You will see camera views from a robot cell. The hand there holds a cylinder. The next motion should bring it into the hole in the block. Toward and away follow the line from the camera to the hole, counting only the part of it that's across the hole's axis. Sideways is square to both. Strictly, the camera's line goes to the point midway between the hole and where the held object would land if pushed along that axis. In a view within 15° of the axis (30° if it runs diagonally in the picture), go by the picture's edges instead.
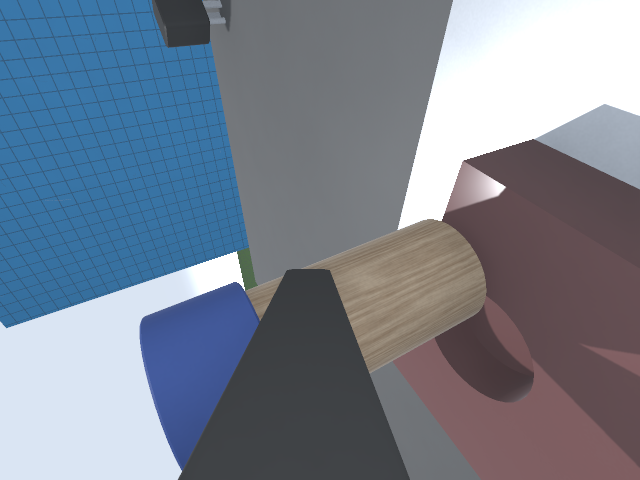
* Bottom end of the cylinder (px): (442, 268)
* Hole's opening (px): (473, 341)
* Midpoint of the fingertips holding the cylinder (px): (309, 321)
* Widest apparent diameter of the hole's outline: 139 px
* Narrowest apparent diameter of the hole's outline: 76 px
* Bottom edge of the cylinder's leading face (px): (472, 315)
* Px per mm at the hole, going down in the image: 3.7
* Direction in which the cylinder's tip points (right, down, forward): [0.88, -0.33, 0.35]
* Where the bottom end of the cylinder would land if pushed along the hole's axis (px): (443, 267)
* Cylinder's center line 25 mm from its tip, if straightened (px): (374, 299)

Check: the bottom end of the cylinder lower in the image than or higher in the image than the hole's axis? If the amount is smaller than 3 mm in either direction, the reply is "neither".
Higher

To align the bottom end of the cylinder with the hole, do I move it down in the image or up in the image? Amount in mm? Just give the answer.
22.5 mm down

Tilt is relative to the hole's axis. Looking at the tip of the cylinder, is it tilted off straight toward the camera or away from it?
Toward

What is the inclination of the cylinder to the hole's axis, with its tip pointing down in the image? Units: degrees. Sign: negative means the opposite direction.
0
